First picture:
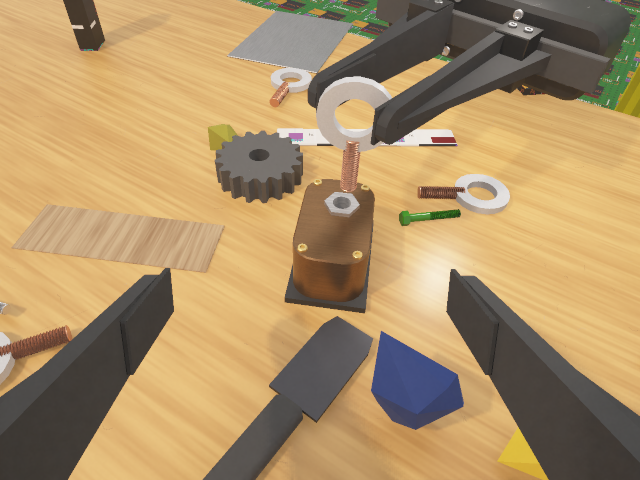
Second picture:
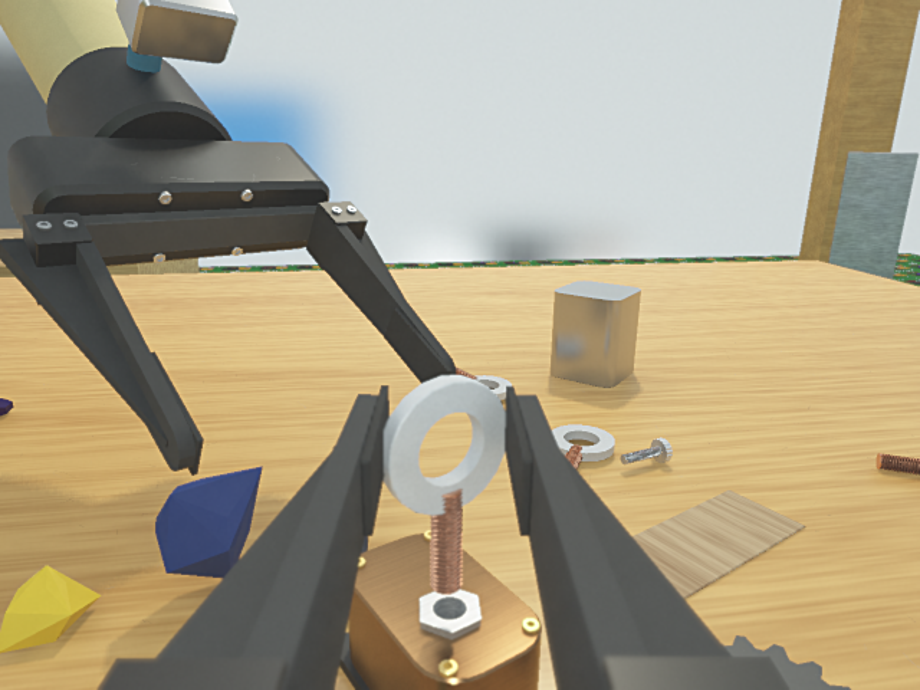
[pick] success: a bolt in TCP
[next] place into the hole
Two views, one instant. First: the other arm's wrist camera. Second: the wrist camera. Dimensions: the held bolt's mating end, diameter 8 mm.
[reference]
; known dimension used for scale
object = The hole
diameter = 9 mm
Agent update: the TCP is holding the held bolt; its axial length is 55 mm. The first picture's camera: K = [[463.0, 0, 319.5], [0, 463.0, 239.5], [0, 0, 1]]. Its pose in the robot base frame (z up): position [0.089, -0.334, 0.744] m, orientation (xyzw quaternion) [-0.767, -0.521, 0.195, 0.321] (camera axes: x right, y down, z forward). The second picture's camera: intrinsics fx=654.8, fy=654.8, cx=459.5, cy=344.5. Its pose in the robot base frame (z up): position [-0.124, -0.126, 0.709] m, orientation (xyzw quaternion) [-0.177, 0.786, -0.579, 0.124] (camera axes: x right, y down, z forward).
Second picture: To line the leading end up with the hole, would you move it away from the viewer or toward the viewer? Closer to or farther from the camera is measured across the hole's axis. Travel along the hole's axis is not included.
away
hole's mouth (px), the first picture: (342, 202)
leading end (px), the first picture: (348, 187)
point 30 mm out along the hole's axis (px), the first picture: (346, 152)
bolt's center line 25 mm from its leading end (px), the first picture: (352, 143)
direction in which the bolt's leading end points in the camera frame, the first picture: [-0.04, 0.69, 0.72]
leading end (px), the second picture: (446, 585)
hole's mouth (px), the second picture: (449, 608)
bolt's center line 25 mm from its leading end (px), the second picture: (446, 497)
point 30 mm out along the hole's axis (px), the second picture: (450, 505)
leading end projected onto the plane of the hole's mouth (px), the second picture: (446, 615)
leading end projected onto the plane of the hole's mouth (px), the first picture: (346, 201)
